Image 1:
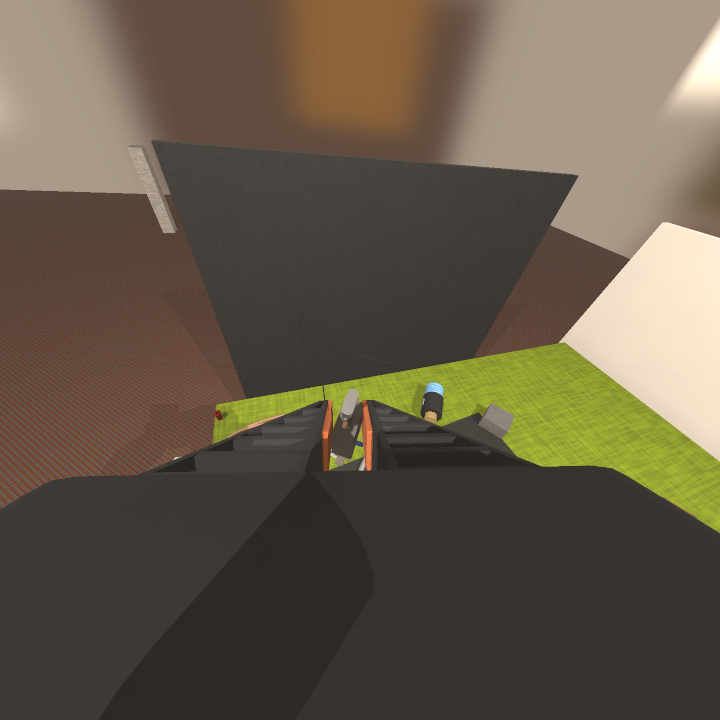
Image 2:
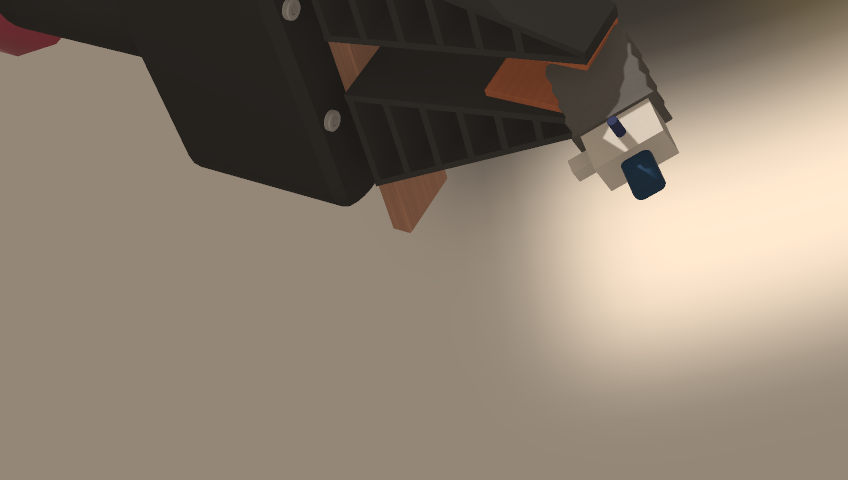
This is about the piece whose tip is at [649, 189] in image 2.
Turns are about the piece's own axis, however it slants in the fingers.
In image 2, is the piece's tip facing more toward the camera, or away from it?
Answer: toward

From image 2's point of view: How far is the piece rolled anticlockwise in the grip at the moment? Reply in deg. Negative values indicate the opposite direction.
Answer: 19

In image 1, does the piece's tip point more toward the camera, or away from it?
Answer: away

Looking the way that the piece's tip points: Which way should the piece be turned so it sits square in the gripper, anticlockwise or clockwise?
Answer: anticlockwise

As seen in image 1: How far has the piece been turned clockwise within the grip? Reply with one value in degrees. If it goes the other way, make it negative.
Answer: 19

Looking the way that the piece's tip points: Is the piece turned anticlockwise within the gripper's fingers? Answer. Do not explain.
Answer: no
